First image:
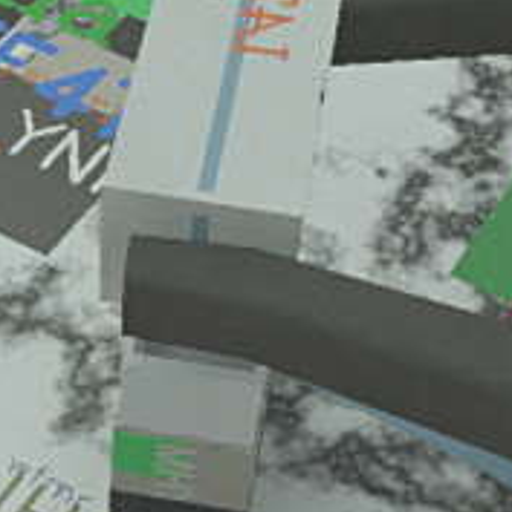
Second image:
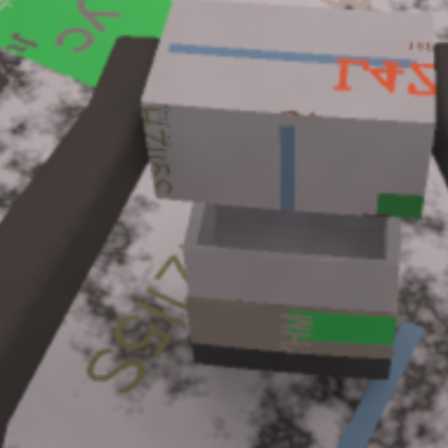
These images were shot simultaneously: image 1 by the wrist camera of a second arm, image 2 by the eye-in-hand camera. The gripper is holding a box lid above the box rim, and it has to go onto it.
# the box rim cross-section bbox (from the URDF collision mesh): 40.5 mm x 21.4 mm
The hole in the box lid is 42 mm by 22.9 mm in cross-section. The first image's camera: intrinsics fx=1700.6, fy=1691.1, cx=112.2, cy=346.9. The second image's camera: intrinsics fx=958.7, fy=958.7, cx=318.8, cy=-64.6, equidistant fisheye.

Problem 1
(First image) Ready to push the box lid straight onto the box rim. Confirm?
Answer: Yes. It's lined up and straight, so slide it straight on.

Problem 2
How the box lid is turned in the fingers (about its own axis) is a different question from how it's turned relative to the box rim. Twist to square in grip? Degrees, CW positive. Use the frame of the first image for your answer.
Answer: -4°

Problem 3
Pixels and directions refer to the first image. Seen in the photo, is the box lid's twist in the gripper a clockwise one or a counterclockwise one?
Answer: It's a clockwise twist.

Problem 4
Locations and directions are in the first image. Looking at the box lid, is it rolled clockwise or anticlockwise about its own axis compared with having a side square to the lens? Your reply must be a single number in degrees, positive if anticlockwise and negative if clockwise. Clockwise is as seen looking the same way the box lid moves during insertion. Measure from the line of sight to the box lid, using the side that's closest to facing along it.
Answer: -5

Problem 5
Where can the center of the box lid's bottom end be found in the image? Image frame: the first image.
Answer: (216, 203)

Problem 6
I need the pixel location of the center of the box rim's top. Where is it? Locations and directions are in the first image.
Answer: (211, 276)

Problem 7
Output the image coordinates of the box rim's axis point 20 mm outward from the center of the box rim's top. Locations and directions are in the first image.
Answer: (220, 188)

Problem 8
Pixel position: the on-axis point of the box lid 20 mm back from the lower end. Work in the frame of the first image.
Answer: (226, 105)

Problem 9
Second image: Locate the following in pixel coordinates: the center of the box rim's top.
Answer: (295, 214)

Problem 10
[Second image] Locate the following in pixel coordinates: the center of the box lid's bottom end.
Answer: (294, 154)

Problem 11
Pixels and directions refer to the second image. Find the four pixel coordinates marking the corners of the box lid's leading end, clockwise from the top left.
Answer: (183, 94), (421, 111), (421, 219), (155, 199)

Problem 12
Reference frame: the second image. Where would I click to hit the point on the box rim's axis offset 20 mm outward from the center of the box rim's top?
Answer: (295, 144)

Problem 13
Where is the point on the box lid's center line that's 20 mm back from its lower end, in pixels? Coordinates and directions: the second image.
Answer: (294, 73)

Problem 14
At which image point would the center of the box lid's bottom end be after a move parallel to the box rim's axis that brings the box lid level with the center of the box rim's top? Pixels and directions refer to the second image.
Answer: (294, 213)

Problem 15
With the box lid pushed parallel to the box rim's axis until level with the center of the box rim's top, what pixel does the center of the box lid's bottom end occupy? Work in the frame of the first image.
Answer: (208, 277)
